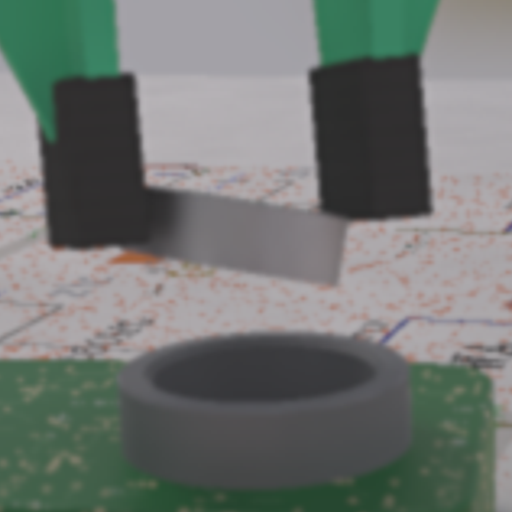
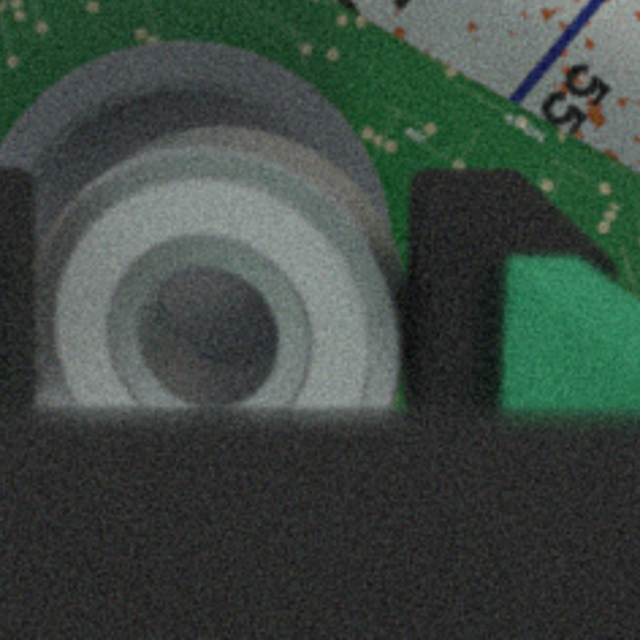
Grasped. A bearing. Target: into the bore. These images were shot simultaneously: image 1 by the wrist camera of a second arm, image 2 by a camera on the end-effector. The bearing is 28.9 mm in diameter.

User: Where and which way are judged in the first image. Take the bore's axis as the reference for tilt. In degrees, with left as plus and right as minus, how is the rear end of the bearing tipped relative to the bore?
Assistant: -12°
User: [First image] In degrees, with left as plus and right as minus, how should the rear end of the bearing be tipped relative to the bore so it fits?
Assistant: +12°
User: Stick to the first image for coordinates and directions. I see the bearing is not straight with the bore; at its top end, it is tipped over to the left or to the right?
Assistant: It is tipped to the right.
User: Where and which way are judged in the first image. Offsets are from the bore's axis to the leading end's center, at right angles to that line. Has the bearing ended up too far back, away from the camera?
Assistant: Yes
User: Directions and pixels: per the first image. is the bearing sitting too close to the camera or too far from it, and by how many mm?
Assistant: too far from the camera, 0.8 mm
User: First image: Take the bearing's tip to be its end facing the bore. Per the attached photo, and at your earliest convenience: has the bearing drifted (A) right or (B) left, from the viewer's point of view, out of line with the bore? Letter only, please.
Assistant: B
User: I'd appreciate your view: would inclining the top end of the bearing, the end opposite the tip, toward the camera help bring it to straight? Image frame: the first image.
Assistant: Yes
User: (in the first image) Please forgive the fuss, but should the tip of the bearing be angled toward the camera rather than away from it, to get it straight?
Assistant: No
